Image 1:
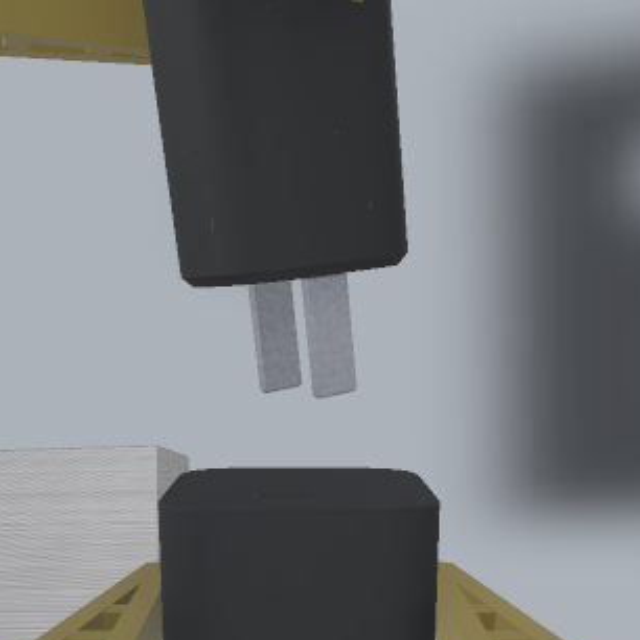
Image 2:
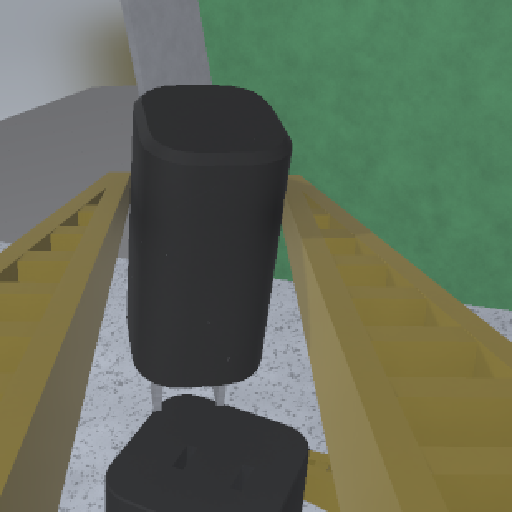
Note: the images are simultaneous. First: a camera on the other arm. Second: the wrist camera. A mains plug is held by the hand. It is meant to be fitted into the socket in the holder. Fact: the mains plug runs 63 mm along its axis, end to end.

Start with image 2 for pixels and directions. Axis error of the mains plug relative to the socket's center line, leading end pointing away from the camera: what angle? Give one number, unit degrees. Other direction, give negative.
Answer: 7

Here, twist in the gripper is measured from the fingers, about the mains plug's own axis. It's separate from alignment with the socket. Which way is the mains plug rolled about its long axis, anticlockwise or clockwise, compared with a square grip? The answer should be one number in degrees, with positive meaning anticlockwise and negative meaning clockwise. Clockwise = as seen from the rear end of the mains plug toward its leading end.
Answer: 11

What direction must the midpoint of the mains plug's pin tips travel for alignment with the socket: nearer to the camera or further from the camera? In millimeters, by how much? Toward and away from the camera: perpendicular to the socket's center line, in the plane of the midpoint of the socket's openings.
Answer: Nearer, 6 mm

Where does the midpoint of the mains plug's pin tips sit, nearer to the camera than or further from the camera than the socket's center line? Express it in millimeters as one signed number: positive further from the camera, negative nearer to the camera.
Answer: 6

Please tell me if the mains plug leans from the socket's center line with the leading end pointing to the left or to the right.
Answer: Left

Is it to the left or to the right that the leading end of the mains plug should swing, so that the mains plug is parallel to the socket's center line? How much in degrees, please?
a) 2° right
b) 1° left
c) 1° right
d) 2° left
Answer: a

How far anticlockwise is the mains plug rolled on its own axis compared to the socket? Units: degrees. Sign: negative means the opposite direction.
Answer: 35
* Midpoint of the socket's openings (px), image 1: [285, 487]
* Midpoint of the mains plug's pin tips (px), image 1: [307, 392]
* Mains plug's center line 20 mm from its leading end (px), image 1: [291, 241]
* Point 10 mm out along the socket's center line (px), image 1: [284, 412]
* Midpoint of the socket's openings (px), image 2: [213, 467]
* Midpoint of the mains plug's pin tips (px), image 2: [186, 397]
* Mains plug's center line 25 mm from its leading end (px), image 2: [195, 300]
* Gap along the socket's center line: 12 mm
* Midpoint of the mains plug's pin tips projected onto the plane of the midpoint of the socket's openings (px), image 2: [184, 445]
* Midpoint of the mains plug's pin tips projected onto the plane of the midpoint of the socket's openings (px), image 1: [307, 478]
